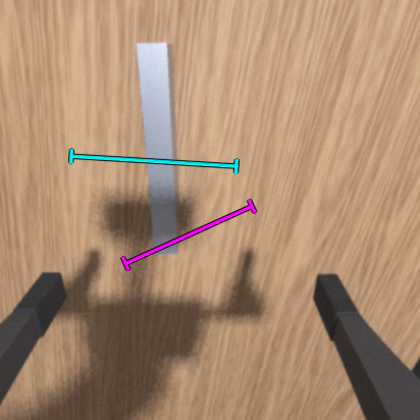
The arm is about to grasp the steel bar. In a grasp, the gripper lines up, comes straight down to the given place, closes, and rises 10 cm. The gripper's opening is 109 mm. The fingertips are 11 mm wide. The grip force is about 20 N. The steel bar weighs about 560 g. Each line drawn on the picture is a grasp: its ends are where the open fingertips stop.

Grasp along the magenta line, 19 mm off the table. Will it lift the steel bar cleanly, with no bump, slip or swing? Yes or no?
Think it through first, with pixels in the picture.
Open fingertips: (125, 263) and (251, 206)
Way in: clear.
The fingers overlap it by 12 mm from their tips.
Width at the pads: 20 mm
Once gripped, the pads press on it about 10° from head-on.
Weight: about 560 g
Center of mass: (163, 156), 66 mm horizontally from the middle of where it's gripped
That's more twist than the pads can resist.
Answer: No
